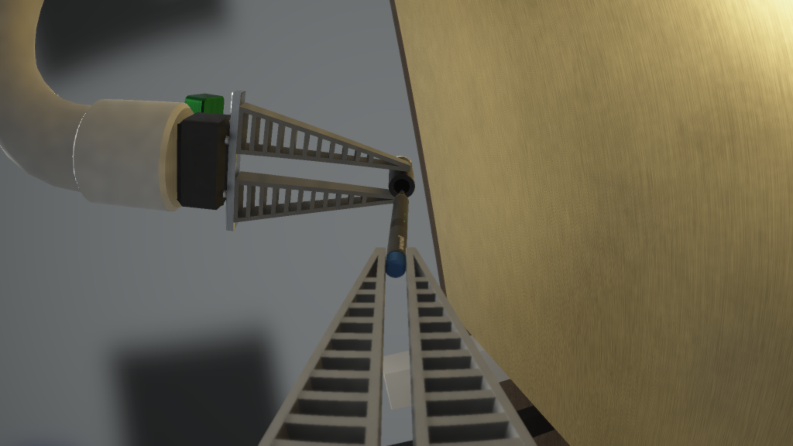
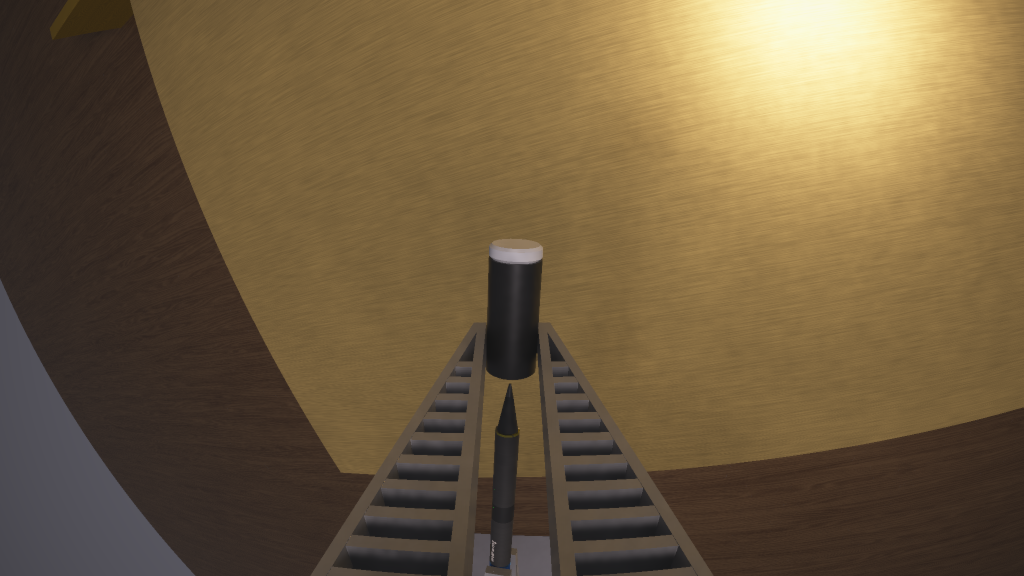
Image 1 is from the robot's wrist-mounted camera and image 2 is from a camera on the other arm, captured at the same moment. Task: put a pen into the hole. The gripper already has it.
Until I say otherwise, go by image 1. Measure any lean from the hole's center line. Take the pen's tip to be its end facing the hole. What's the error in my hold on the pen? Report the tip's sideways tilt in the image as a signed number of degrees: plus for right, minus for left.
3°

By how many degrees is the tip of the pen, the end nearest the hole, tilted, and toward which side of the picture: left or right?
3° to the right

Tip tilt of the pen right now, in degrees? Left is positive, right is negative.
-3°
